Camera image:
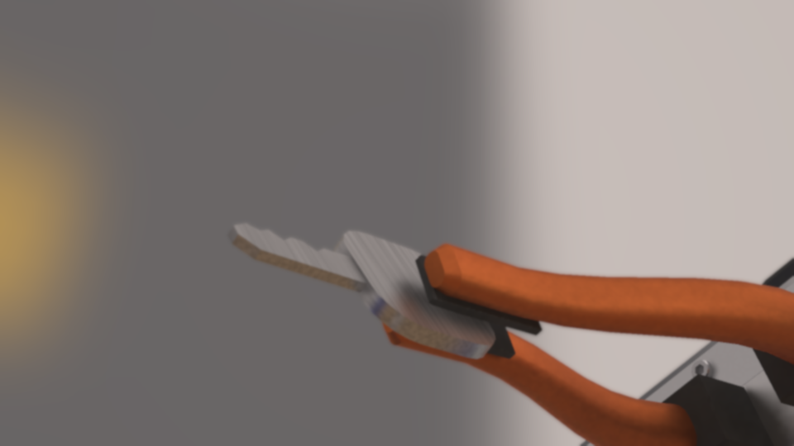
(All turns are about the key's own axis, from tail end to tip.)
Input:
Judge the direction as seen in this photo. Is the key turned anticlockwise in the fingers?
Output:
Yes
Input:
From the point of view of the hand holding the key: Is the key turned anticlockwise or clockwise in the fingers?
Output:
Clockwise
